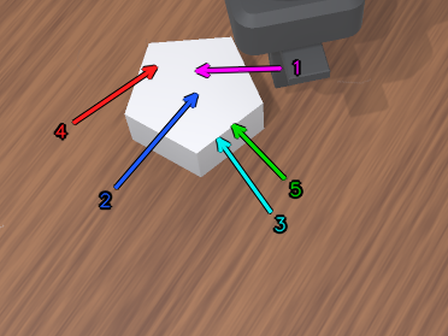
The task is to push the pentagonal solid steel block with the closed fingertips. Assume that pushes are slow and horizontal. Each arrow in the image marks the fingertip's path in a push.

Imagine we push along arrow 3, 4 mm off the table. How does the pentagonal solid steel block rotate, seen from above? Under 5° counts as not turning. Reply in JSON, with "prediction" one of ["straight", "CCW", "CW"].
{"prediction": "straight"}
